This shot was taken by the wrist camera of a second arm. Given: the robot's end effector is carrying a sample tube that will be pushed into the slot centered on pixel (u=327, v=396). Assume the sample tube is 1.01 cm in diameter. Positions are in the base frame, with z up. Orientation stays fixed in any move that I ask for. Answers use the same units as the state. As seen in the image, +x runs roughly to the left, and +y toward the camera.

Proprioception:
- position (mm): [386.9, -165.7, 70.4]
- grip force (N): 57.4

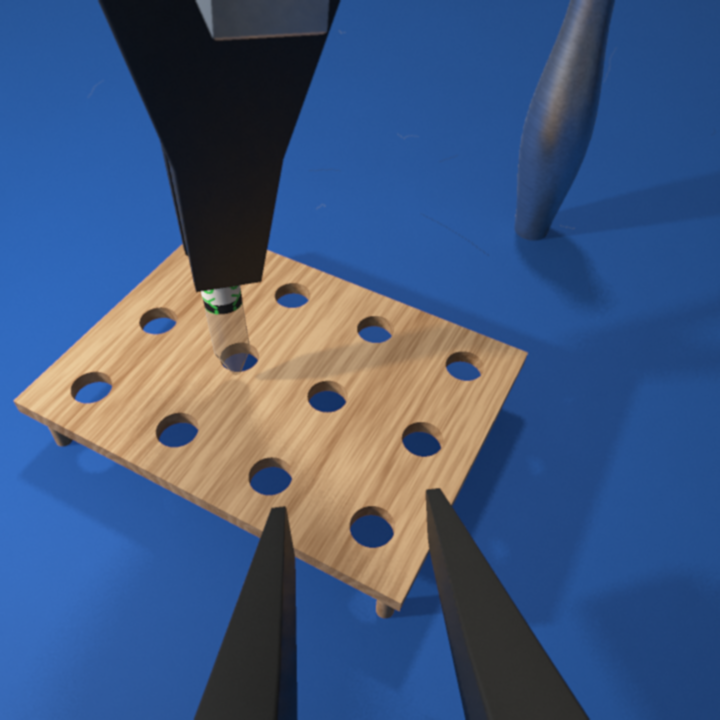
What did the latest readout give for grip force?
57.4 N

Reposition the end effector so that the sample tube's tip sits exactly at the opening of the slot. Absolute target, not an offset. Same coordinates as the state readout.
[360.4, -160.4, 66.7]

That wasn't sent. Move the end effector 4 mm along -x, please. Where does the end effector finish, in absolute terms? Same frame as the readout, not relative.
[382.9, -165.7, 70.4]
